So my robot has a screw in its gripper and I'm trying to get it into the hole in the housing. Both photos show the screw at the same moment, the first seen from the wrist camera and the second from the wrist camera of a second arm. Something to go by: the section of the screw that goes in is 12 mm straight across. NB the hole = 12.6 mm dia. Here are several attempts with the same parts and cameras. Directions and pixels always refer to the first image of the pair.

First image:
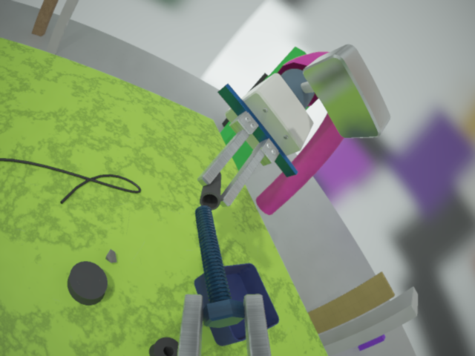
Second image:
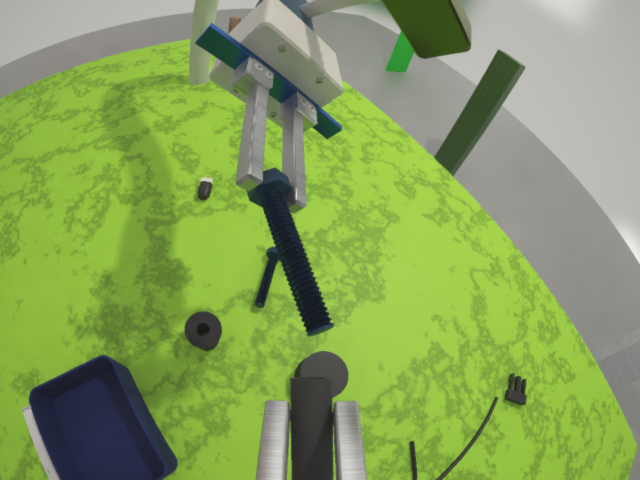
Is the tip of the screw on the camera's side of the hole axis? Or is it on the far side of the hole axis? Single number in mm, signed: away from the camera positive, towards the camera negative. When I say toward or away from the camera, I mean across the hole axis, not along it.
-2
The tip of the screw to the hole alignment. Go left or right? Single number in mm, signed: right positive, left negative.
4
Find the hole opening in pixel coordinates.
(209, 201)
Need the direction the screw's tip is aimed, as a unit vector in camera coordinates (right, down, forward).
[-0.23, -0.61, 0.76]

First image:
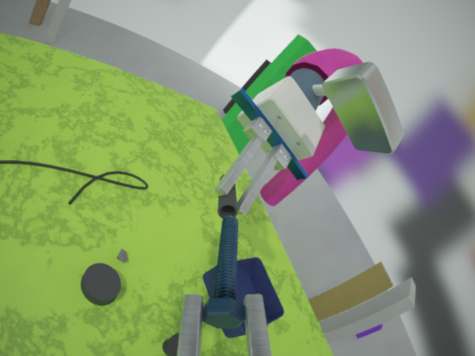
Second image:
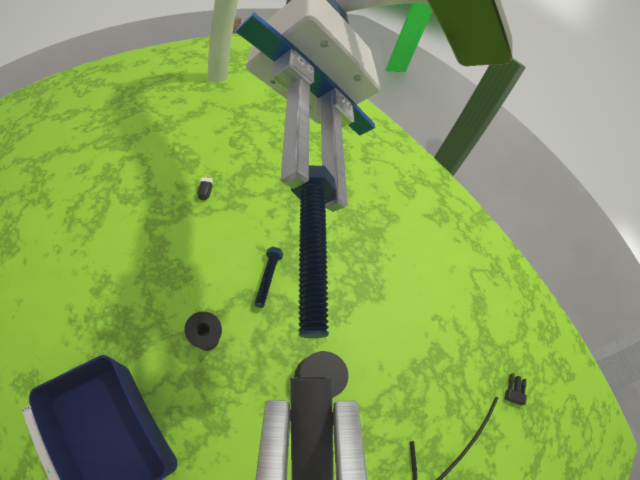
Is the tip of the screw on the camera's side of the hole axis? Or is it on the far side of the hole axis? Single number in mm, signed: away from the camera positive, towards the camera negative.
-3
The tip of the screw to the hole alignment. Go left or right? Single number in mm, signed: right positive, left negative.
-2
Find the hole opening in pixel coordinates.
(227, 211)
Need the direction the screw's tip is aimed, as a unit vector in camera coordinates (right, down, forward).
[0.02, -0.48, 0.88]
